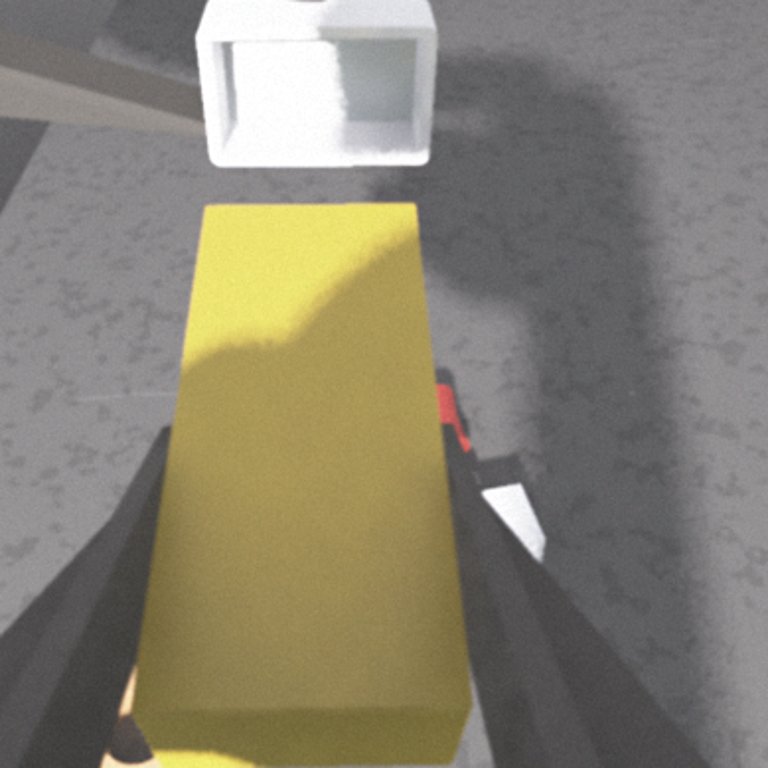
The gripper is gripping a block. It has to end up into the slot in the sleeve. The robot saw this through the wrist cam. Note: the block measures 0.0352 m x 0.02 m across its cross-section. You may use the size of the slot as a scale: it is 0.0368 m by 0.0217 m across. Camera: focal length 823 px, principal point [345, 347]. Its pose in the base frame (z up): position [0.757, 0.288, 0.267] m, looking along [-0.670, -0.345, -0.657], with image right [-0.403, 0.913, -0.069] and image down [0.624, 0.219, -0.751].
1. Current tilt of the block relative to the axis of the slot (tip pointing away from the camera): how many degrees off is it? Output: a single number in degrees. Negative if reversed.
-7.7

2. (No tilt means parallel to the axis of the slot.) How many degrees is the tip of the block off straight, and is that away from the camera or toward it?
7.7°, toward the camera

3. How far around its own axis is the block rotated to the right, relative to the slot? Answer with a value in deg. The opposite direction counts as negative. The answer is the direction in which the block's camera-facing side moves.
0.0

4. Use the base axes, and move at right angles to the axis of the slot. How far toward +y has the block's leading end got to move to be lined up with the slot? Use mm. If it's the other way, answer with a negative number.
2.5

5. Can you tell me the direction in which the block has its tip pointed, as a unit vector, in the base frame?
[-0.90, -0.41, 0.12]

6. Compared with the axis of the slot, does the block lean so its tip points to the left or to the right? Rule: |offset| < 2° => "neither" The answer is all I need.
neither

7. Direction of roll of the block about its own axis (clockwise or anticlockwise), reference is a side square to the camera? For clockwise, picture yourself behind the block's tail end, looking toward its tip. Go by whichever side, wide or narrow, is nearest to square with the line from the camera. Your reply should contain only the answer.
Anticlockwise

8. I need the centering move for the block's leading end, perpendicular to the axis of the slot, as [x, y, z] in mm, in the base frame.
[-1.4, 2.5, 19.7]

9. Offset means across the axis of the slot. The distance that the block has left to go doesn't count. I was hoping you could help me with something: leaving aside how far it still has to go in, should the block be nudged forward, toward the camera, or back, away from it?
forward

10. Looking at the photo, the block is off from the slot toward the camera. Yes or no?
No

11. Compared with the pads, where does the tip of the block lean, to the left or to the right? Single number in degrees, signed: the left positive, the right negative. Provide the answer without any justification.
0.0

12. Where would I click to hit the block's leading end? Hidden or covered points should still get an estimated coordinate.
[312, 248]

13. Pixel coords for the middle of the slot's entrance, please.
[319, 99]

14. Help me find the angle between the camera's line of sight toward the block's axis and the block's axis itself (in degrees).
41.3°

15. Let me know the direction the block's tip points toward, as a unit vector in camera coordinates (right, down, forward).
[-0.02, -0.74, 0.67]

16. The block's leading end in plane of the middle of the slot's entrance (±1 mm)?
No

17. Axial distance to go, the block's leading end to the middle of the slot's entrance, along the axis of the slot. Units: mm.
17.6 mm

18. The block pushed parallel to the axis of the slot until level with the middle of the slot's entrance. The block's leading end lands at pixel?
[313, 197]

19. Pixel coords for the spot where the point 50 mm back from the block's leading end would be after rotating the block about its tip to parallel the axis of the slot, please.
[307, 459]
